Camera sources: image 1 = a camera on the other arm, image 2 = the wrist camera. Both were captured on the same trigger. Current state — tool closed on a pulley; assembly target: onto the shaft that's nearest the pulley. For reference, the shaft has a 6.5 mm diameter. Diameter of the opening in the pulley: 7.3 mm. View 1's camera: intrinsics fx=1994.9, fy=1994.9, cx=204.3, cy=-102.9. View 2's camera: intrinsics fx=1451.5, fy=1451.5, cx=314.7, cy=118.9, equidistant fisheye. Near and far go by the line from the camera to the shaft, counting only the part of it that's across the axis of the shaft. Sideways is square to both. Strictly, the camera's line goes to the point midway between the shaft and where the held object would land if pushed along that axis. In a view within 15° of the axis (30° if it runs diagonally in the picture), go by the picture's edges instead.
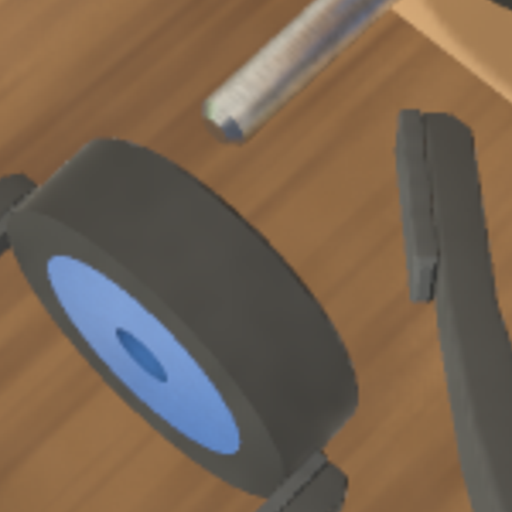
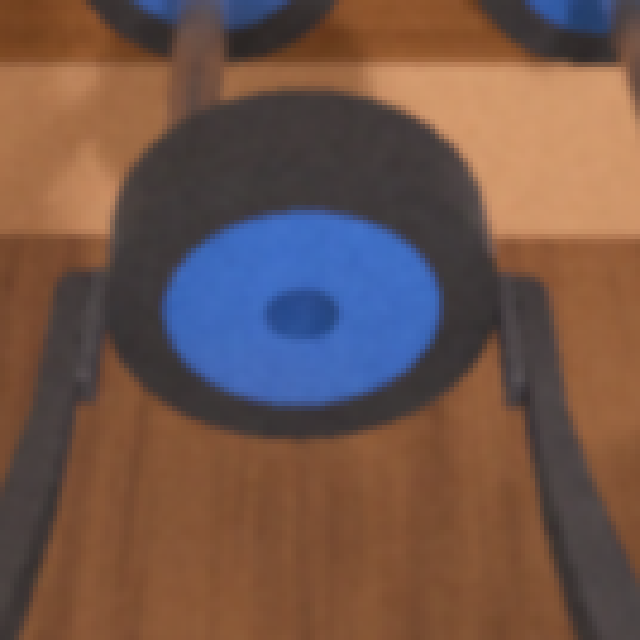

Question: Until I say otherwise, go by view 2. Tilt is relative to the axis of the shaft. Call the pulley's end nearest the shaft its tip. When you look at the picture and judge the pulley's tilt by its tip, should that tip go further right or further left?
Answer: The tip should go further right.
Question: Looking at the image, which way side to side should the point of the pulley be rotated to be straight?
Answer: Right
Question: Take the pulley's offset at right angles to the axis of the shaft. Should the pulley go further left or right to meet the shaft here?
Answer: left
